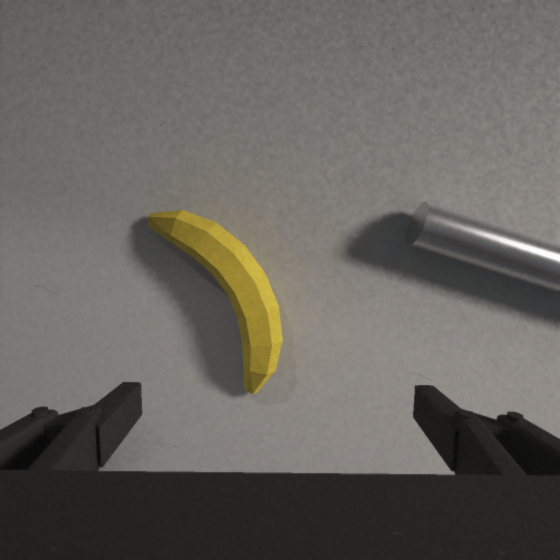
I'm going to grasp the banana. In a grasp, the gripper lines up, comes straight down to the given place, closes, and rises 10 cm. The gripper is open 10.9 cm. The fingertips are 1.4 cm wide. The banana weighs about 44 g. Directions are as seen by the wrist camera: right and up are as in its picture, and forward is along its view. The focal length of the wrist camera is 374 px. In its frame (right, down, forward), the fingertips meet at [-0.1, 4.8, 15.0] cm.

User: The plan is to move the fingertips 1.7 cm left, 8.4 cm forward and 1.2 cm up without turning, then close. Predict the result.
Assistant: It's held firmly, and lifts cleanly.

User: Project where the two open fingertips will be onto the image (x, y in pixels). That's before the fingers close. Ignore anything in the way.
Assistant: [163, 336] and [338, 338]

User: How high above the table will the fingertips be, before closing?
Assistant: 0.6 cm
